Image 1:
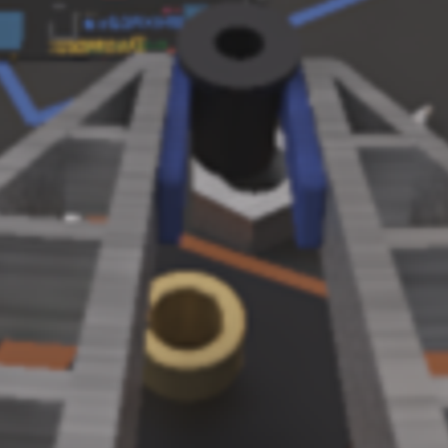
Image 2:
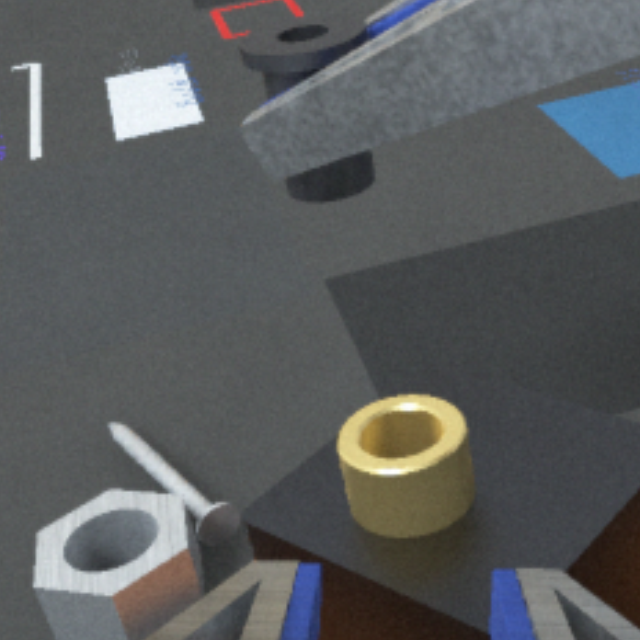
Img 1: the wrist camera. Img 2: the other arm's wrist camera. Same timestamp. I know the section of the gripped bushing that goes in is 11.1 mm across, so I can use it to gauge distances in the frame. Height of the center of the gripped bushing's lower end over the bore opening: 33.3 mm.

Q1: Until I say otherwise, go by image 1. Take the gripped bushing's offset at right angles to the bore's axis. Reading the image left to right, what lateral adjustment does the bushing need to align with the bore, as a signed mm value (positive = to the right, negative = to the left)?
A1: -6 mm
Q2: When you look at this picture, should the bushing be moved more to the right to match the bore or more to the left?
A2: left
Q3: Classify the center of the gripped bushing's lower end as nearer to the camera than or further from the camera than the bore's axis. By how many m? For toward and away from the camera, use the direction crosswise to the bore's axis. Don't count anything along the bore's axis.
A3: further, 0.006 m
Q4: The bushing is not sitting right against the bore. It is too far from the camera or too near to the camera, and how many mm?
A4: Too far from the camera, by 6 mm.
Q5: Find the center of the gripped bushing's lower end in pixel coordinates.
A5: (233, 147)
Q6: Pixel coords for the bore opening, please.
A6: (186, 317)
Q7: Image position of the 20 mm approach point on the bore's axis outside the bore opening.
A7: (186, 241)
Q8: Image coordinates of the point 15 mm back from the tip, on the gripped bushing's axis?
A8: (238, 66)
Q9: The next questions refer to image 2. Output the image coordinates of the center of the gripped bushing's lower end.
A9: (331, 183)
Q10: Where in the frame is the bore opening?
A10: (400, 430)
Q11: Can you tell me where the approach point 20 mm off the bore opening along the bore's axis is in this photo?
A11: (377, 301)
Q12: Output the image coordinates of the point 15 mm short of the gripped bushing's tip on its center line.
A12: (308, 65)
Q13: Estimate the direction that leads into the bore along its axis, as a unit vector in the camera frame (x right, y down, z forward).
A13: [0.12, 0.84, 0.53]
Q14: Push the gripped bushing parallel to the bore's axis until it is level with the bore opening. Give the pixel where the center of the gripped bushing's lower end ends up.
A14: (374, 402)
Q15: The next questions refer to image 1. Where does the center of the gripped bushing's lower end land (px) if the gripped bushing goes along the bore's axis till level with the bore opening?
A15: (226, 288)
